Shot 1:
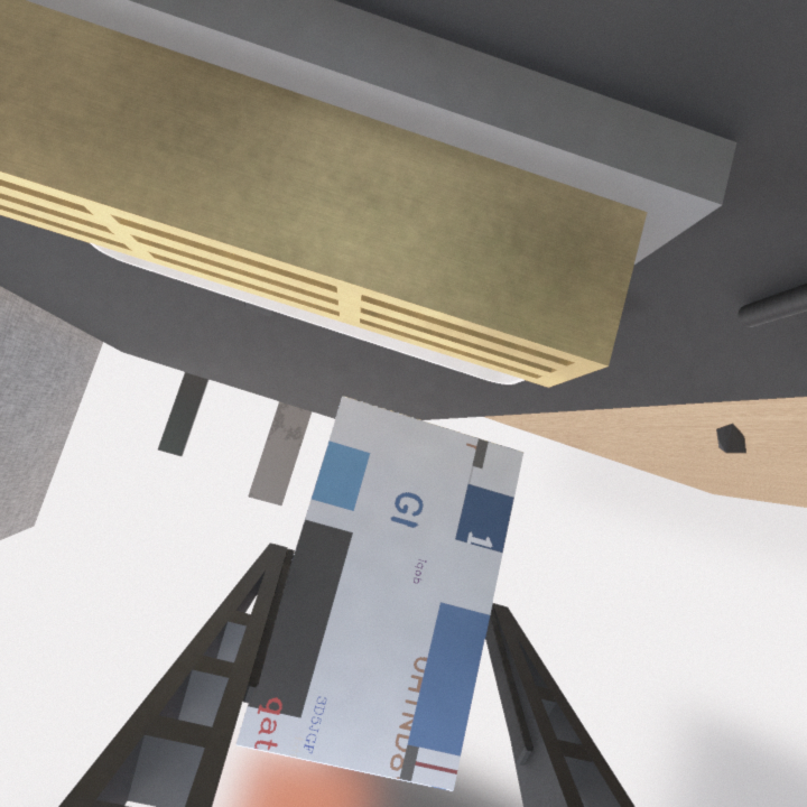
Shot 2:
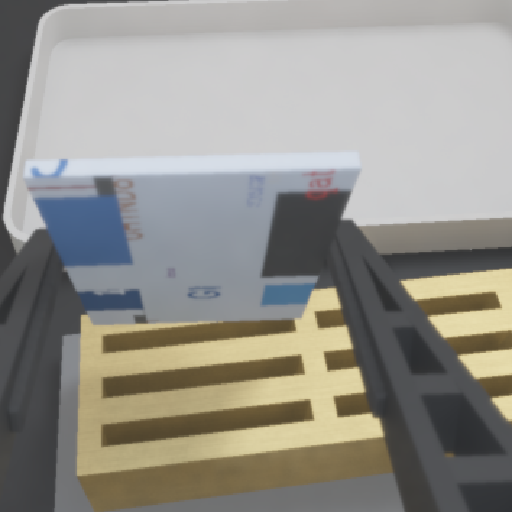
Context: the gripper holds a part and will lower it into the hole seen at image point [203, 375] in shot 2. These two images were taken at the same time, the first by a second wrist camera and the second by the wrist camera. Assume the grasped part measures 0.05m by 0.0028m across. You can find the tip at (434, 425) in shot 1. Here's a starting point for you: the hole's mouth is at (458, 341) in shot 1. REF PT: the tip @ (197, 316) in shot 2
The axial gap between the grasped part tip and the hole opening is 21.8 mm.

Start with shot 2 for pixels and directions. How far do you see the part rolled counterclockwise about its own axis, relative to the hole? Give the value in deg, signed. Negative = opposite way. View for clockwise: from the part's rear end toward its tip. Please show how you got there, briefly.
Across its tip, its midline runs from (93, 319) to (300, 312)
Matched to the hole, that would run from (93, 328) to (299, 304)
So it's rolled about 4° clockwise
Answer: -4
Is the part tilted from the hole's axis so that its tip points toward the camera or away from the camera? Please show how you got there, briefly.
If it were straight, the part would be seen about 23° from end-on
It's seen about 15° from end-on
Its rear end leans 23 - 15 = 8° toward the camera, so its tip points away from the camera
Answer: away
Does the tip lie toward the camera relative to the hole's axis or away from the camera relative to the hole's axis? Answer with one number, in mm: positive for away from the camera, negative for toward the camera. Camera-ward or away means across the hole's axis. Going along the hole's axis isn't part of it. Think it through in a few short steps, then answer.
Shot 2: tip at (197, 316), hole at (203, 375)
Shot 1: tip at (434, 425), hole at (458, 341)
Let g be the gap along the axis, d the offset away from shot 2's camera, and s the offset to the right in shot 2
s ≈ -1.4 mm
In shot 2 it looks 12.7 mm out along the axis: 0.32 g + 0.95 d + 0.01 s = 12.7
In shot 1 it looks 22.6 mm out along the axis: 0.97 g + 0.25 d - 0.06 s = 22.6
Solving: g = 21.6 mm, d = 6.1 mm
Answer: 6.1
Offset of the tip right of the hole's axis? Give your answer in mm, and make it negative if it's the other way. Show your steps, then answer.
Tip at (197, 316), hole at (203, 375)
Gap along the axis ≈ 21.8 mm
Pushed straight in, it lands at (198, 351)
Its miss has a component of 5.3 px left
Scale that way ≈ 3.85 px/mm
Offset = 5.3 / 3.85 = 1.4 mm
Answer: -1.4
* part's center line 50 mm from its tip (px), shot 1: (383, 624)
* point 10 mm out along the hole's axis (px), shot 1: (447, 378)
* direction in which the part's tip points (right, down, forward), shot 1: [0.26, -0.93, 0.25]
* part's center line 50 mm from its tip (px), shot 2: (195, 239)
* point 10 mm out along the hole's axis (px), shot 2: (203, 361)
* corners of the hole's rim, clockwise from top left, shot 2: (101, 377), (301, 354), (305, 374), (101, 398)
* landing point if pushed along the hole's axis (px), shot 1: (457, 347)
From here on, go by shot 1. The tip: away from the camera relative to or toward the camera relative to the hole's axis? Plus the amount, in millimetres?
away, 6.2 mm
